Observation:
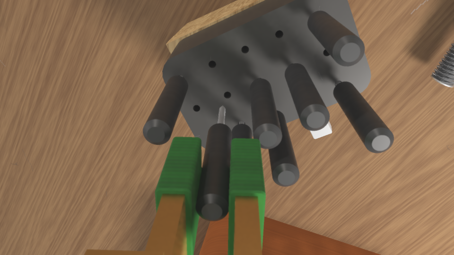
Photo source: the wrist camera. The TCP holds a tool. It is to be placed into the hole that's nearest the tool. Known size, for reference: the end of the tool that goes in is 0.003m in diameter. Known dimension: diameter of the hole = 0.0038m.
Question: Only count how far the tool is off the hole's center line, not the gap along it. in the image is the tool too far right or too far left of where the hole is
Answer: too far left
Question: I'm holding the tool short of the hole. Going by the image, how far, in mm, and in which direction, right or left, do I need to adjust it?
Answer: 1.8 mm, right
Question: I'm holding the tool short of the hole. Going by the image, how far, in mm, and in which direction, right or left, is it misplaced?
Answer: 1.8 mm, left
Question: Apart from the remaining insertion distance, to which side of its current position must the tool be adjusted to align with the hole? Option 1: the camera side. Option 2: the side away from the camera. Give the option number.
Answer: 1
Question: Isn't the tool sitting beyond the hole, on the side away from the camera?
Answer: Yes
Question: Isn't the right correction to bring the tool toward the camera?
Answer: Yes
